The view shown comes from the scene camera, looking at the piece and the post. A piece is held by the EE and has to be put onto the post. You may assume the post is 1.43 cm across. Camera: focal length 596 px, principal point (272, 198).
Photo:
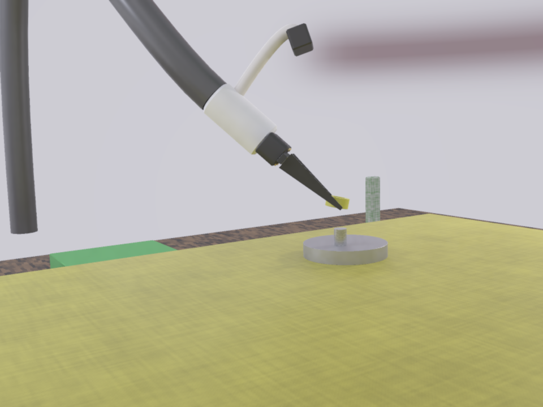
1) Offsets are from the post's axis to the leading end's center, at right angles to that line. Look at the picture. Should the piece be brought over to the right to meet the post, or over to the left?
right
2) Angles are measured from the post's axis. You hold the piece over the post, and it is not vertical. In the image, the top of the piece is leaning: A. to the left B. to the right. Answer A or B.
B
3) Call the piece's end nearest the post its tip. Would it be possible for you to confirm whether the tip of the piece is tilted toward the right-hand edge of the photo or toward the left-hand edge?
It is tilted toward the left-hand edge.
